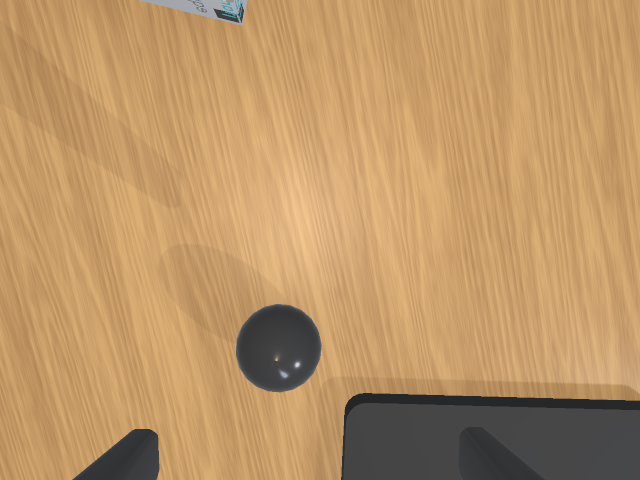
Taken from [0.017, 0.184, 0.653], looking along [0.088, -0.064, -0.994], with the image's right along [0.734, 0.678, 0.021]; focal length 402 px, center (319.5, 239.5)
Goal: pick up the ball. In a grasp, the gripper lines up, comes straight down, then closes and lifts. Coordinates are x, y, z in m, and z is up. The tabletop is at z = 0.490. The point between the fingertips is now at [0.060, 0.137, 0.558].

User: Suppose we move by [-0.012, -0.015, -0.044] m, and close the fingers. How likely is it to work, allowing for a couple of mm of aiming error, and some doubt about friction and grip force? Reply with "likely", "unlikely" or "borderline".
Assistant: borderline

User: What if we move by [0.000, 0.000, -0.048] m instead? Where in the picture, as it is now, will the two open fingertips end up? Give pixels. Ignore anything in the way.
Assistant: [207, 370] and [412, 370]

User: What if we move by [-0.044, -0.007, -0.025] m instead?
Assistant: [63, 326] and [312, 326]
